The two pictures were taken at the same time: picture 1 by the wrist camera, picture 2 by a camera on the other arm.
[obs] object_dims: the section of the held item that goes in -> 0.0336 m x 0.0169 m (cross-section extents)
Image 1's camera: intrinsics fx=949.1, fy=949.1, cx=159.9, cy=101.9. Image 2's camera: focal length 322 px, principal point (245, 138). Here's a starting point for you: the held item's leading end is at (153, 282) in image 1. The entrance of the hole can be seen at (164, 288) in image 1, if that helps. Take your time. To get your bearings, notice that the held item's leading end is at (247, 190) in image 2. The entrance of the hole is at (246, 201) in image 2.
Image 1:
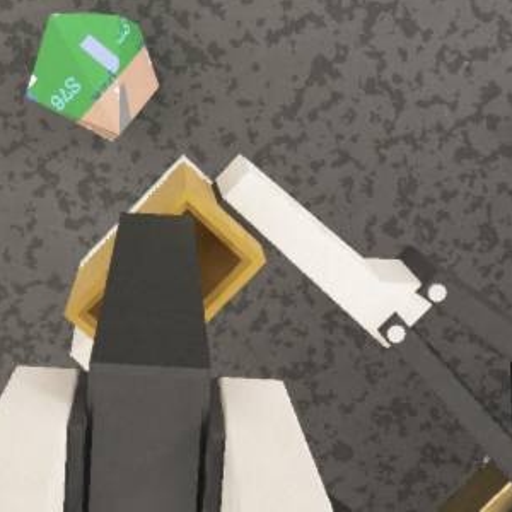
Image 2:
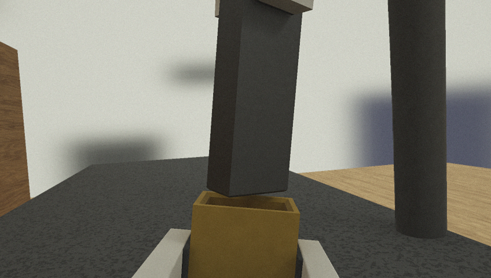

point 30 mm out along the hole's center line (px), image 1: (164, 332)
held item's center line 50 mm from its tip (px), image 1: (149, 363)
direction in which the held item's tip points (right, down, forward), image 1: [0.01, -0.11, 0.99]
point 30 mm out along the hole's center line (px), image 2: (252, 133)
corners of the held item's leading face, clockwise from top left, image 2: (209, 189), (262, 185), (284, 191), (229, 197)
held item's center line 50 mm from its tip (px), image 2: (256, 79)
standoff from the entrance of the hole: 3.8 mm
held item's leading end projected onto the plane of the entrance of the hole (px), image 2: (247, 199)
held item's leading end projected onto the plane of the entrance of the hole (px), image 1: (153, 277)
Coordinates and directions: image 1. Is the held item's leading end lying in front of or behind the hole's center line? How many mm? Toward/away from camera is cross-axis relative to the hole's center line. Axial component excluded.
in front, 2.6 mm
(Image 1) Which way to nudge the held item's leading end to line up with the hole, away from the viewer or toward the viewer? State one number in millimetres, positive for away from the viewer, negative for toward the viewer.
2.6
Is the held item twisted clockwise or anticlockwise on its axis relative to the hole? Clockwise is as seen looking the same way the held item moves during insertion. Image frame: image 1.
anticlockwise
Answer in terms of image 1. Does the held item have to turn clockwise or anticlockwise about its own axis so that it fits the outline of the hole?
clockwise
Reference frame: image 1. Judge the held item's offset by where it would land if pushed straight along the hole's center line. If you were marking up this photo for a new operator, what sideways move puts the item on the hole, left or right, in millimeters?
Right, 2.8 mm
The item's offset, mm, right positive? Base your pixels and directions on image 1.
-2.8 mm
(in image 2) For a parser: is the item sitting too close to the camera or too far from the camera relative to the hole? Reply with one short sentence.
It is too far from the camera.
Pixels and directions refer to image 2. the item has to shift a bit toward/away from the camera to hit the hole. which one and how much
toward, 3.8 mm
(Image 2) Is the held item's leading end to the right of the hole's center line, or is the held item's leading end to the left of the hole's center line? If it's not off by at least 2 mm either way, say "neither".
neither
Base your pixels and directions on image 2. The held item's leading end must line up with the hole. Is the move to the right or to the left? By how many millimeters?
left, 0.1 mm
